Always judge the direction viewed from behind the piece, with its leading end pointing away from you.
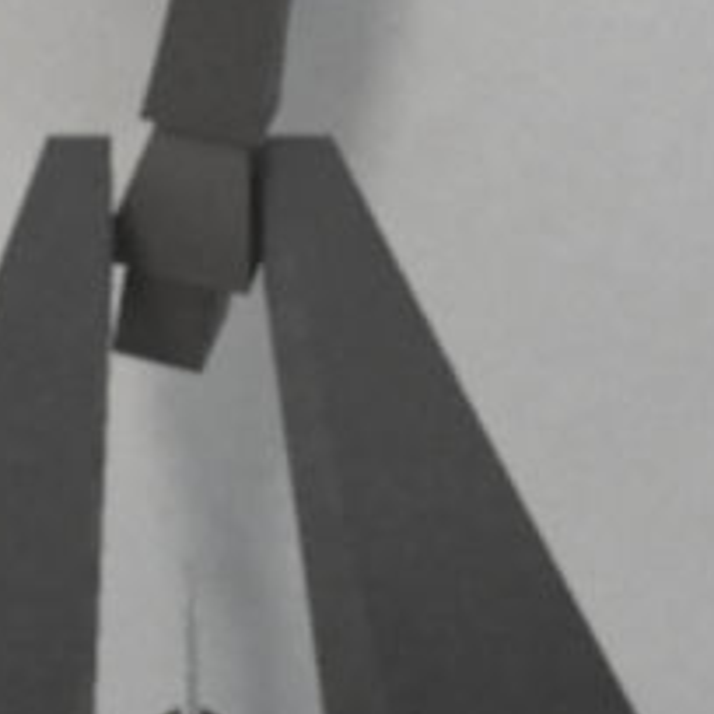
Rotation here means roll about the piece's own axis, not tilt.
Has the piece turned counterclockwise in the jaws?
no
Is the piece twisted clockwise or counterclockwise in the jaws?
clockwise
